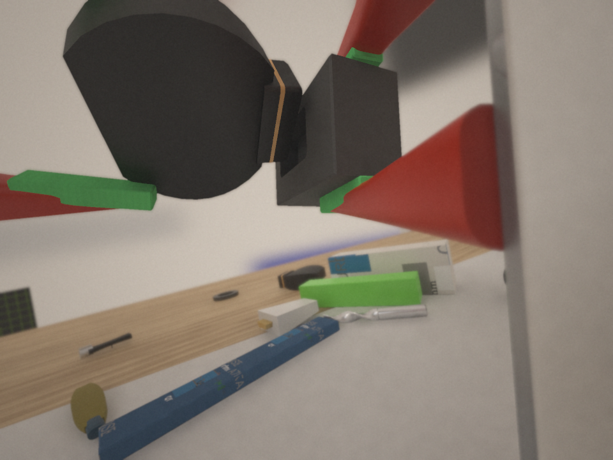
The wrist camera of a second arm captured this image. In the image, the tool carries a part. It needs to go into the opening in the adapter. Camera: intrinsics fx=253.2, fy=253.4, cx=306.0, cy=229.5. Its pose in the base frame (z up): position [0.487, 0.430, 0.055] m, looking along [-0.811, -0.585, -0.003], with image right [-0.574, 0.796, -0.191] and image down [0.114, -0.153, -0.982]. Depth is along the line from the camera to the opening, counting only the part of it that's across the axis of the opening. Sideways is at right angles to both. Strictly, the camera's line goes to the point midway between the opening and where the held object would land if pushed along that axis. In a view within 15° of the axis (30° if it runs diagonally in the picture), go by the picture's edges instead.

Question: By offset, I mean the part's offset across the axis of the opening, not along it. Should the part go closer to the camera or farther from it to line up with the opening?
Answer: Farther

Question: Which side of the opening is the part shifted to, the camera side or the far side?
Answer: The camera side, 5.3 mm.
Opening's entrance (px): [291, 146]

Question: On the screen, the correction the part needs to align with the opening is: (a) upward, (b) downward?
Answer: (b) downward

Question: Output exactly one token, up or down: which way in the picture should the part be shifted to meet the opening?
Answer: down

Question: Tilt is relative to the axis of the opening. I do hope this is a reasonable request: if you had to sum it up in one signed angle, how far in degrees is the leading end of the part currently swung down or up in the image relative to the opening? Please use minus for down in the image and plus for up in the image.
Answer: +8°

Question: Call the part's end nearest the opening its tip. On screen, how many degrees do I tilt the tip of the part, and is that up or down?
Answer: 8°, down
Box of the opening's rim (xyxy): [279, 104, 307, 178]
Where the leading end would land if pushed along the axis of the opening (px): [299, 117]

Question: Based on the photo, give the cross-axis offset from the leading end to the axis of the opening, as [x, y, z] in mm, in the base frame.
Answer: [-3.9, -8.6, -7.0]

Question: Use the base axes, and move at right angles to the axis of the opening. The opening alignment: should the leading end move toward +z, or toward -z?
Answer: -z

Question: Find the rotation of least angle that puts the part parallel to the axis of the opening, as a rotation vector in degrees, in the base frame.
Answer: [-5, -8, 1]
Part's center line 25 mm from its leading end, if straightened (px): [211, 103]

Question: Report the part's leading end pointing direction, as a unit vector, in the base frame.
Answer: [-0.85, 0.53, -0.01]

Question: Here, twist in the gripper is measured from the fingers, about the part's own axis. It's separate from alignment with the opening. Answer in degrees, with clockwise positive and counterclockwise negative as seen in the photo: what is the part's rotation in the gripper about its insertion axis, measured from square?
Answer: +28°

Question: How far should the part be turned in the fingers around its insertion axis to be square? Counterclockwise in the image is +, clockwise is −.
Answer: 28°
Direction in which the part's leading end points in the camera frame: [0.91, -0.17, 0.38]

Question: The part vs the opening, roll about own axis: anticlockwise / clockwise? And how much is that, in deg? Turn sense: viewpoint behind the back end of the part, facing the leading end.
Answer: 29 degrees anticlockwise
